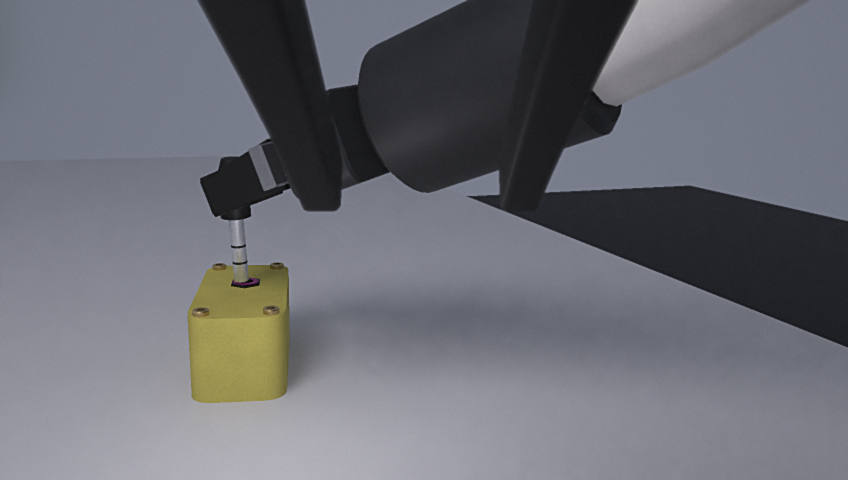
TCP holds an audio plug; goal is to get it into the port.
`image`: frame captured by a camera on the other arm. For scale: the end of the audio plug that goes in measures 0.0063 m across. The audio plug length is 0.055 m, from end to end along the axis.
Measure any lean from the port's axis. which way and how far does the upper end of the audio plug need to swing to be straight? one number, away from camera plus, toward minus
+4°
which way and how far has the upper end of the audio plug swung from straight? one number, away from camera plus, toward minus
-4°
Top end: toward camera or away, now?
toward
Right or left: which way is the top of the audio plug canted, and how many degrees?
Left, 3 degrees
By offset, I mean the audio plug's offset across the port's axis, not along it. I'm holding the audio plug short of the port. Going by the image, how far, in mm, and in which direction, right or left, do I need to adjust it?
2 mm, right
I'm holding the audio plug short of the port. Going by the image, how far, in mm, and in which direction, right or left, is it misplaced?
2 mm, left
